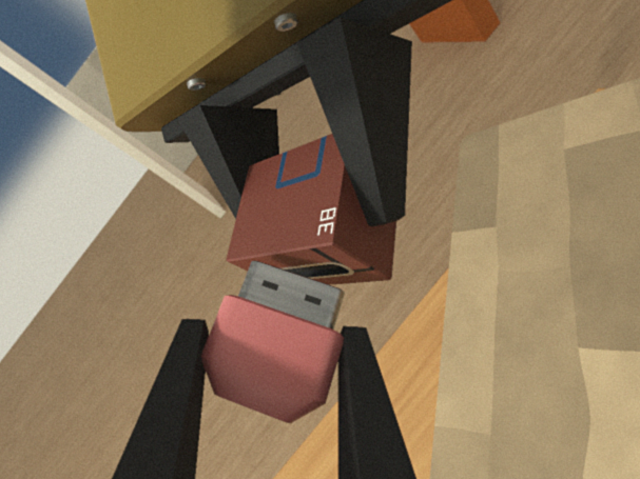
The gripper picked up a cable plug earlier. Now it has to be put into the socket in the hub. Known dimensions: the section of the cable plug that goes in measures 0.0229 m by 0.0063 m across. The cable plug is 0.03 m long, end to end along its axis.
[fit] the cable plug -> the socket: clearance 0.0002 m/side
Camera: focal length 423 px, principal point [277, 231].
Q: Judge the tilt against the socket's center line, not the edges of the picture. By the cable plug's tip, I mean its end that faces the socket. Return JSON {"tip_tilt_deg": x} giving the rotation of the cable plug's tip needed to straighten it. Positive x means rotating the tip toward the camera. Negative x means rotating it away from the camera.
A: {"tip_tilt_deg": -3}
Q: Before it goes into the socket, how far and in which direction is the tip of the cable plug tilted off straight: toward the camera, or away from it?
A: 3° toward the camera
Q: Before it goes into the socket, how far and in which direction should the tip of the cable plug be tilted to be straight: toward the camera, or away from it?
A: 3° away from the camera
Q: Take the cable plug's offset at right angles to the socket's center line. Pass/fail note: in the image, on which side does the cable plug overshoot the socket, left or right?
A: Left
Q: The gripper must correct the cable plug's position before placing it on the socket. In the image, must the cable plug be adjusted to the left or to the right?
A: To the right
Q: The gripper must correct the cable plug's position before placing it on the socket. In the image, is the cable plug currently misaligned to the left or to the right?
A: To the left
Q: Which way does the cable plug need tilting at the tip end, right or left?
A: Left
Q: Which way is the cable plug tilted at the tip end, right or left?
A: Right
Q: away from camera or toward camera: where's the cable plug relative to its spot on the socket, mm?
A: toward camera, 9.0 mm
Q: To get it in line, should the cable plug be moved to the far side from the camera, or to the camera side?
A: To the far side from the camera, 9.0 mm.
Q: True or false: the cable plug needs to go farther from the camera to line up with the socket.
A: True
